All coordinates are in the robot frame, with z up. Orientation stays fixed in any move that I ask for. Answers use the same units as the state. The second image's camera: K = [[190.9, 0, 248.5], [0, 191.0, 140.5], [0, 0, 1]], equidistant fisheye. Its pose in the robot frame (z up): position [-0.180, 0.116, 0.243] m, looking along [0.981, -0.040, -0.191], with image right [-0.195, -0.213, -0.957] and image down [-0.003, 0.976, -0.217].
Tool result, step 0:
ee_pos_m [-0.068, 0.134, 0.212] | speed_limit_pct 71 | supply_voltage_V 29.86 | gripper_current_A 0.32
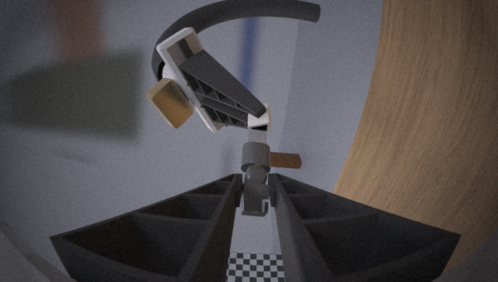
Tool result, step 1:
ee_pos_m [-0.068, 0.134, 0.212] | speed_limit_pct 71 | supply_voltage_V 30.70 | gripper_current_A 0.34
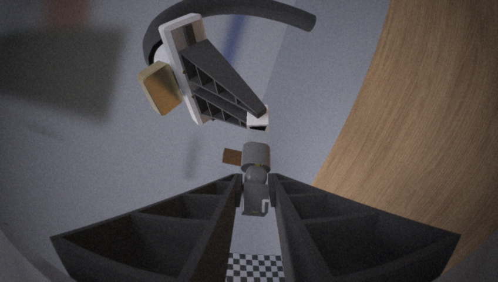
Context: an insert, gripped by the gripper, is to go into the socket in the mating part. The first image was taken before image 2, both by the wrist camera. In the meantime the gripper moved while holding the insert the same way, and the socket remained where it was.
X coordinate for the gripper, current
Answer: -0.068 m
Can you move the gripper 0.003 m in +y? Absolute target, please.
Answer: [-0.068, 0.137, 0.212]
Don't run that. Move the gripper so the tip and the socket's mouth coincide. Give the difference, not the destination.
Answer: [0.011, -0.004, -0.003]
